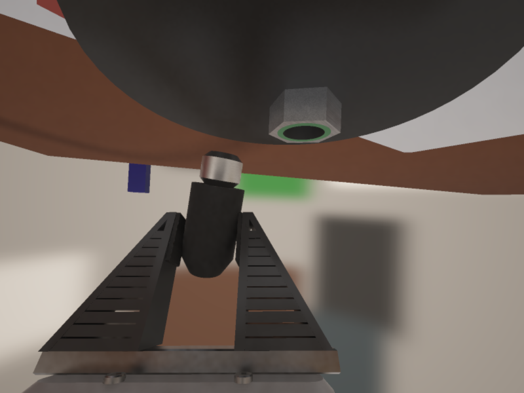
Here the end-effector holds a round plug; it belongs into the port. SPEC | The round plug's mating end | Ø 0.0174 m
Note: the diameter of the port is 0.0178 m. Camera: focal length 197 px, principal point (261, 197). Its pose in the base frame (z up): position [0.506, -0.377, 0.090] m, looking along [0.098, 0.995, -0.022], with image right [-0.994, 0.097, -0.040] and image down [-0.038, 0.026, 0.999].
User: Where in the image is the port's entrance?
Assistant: (303, 133)

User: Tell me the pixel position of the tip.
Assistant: (224, 154)

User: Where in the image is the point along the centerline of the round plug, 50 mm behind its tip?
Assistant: (206, 265)

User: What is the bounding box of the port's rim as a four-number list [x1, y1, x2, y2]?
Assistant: [283, 125, 324, 139]

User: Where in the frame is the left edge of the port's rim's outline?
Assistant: (283, 132)

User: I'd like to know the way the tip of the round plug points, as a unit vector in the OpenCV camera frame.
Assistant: [0.17, -0.98, -0.06]

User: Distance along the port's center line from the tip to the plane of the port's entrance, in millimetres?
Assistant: 10 mm

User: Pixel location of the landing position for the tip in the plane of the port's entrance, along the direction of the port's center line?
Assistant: (225, 130)

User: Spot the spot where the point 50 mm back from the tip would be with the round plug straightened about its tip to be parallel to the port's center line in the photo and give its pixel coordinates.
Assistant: (218, 270)

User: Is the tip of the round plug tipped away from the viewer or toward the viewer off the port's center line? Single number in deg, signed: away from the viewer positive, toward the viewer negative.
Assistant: -5

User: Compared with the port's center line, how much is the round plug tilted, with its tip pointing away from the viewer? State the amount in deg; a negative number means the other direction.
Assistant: -5

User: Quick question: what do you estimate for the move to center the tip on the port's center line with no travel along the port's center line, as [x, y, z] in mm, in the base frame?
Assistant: [-33.9, 3.4, 0.0]

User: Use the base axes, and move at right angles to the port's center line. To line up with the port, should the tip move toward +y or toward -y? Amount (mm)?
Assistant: +y, 3 mm

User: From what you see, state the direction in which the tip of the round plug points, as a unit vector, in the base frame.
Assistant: [-0.14, -0.07, -0.99]

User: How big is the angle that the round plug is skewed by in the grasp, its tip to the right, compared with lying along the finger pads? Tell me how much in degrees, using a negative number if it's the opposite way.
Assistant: 10

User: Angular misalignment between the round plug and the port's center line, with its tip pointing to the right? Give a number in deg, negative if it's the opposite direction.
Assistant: 7

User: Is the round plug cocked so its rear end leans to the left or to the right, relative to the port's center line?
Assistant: Left

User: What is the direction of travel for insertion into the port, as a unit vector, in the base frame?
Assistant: [0.00, 0.00, -1.00]

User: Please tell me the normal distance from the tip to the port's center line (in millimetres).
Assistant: 34 mm
